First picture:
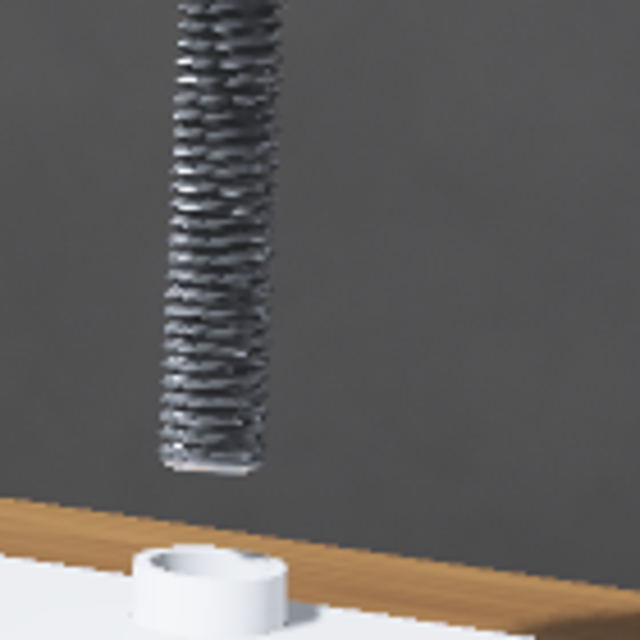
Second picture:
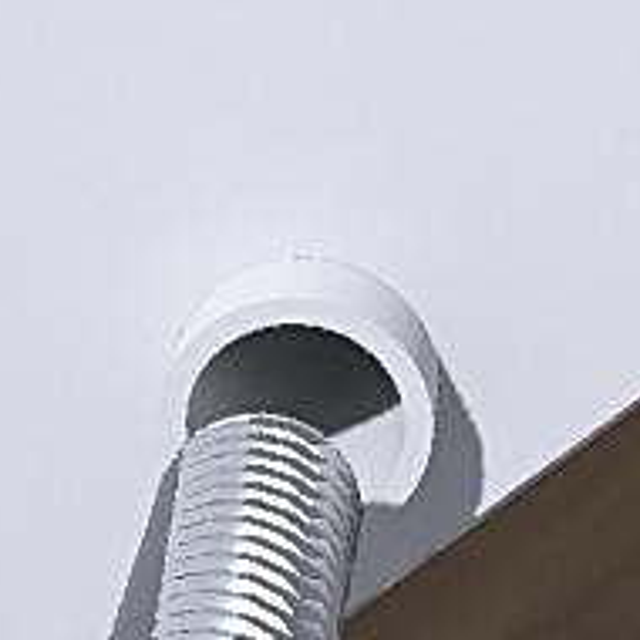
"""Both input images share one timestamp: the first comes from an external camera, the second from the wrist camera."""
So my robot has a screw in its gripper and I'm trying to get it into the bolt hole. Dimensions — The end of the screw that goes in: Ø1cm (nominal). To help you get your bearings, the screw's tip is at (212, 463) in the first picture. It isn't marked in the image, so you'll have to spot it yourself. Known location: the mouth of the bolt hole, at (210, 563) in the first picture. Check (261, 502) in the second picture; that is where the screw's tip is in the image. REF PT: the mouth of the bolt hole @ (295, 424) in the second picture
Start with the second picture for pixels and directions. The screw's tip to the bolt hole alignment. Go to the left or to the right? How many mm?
right, 0.8 mm
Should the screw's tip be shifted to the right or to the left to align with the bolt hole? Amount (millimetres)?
right, 0.8 mm
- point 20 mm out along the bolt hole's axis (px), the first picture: (219, 348)
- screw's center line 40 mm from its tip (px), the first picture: (230, 27)
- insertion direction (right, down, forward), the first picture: [-0.03, 1.00, 0.09]
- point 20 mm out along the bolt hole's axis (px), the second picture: (251, 625)
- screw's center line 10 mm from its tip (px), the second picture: (235, 607)
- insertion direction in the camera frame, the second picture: [-0.01, -0.26, 0.97]
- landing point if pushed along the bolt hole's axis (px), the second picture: (282, 414)
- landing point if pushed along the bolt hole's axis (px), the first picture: (207, 565)
